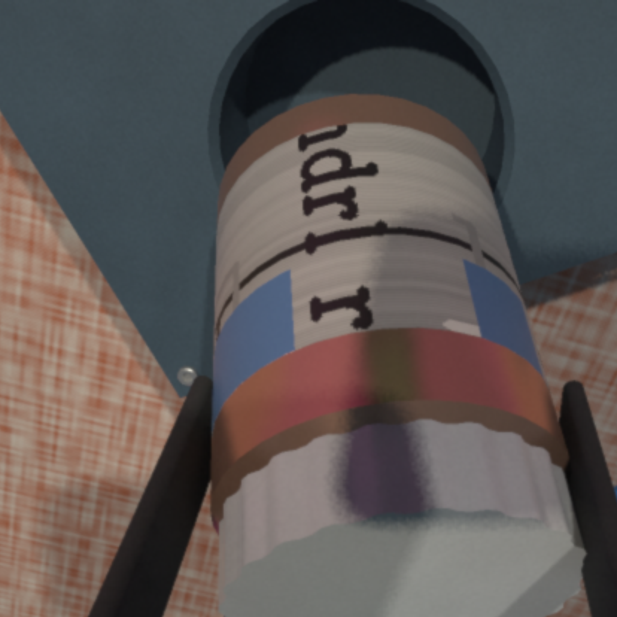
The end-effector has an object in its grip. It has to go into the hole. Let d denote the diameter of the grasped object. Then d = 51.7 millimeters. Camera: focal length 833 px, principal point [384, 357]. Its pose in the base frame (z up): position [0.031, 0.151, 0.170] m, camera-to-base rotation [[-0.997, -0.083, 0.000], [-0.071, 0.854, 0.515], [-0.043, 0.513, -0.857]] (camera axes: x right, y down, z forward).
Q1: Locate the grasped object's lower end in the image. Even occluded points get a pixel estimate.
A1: [354, 205]

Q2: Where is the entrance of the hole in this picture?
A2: [360, 151]

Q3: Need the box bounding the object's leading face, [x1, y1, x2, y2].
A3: [229, 97, 474, 290]

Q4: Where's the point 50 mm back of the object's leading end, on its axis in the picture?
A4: [381, 416]

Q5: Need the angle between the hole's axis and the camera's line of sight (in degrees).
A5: 17 degrees

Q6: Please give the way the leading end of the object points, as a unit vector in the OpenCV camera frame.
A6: [-0.11, -0.77, 0.62]

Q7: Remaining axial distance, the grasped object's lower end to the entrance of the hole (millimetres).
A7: 19 mm

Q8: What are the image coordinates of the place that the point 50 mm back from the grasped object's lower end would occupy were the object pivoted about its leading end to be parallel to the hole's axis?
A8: [327, 330]

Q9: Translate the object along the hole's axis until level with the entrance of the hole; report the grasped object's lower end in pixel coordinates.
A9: [360, 173]

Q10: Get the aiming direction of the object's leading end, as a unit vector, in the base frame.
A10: [0.17, -0.33, -0.93]

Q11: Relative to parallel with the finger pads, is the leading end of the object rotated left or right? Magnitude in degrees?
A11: Left, 8 degrees

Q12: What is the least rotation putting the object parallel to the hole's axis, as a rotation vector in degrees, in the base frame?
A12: [19, 10, 0]

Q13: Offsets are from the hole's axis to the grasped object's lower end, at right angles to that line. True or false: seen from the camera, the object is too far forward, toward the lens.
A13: False

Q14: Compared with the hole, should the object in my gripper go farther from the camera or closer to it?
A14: It should go closer to the camera.

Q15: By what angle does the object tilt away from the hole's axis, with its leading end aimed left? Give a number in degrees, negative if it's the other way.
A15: 13

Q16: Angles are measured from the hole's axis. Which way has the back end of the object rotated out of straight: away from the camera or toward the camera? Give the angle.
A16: Away from the camera, 18°

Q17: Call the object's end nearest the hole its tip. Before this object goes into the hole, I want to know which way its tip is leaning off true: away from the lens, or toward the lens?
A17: Toward the lens

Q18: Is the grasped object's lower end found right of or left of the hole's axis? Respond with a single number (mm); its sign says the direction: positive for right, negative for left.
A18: 1

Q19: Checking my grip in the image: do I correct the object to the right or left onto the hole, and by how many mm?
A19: Left, 1 mm

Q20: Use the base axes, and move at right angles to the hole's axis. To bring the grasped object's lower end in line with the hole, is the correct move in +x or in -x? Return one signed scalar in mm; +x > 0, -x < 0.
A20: 0
